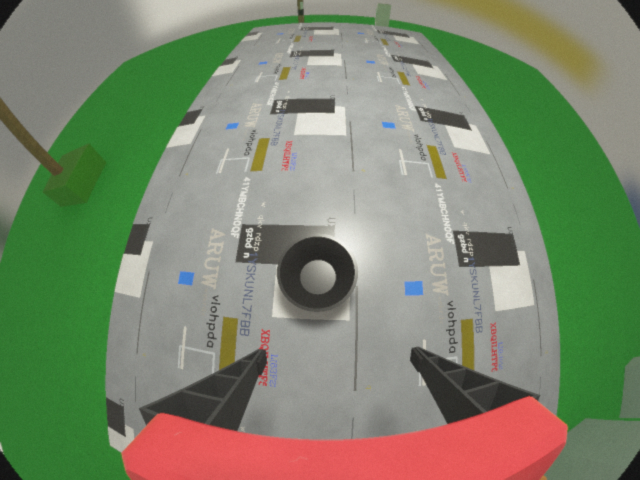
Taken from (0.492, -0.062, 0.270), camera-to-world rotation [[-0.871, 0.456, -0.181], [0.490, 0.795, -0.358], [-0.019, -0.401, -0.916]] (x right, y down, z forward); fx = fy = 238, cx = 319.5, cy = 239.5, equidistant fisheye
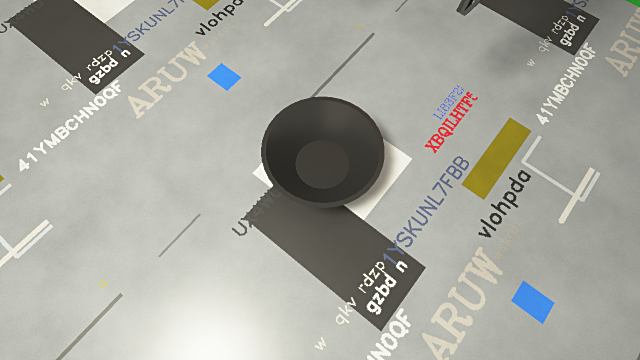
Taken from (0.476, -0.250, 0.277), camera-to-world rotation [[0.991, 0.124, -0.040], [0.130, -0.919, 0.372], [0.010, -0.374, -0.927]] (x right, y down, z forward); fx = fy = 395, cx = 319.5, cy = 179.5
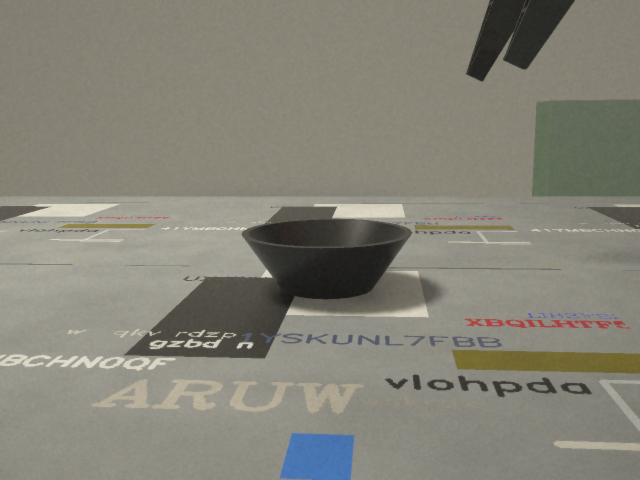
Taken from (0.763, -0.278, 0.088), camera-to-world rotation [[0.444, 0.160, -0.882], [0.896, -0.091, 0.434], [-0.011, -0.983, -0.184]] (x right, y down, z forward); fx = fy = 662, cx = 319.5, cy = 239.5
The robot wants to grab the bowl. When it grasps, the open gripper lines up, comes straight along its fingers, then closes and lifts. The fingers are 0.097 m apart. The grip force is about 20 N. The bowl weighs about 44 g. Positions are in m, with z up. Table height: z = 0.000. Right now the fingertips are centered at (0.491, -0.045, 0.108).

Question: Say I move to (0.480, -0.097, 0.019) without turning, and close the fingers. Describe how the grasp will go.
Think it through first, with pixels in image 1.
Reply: Open fingertips: (273, 303) and (364, 303)
Their height above the table: 0.019 m
Way in: clear.
The fingers overlap it by 0.013 m from their tips.
They meet a corner or a slope.
That's too steep for friction to hold.
Answer: It slips out as the fingers close.

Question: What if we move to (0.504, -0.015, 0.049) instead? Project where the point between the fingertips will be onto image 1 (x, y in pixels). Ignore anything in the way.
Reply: (339, 387)

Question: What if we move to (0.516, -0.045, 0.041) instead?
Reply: (311, 365)
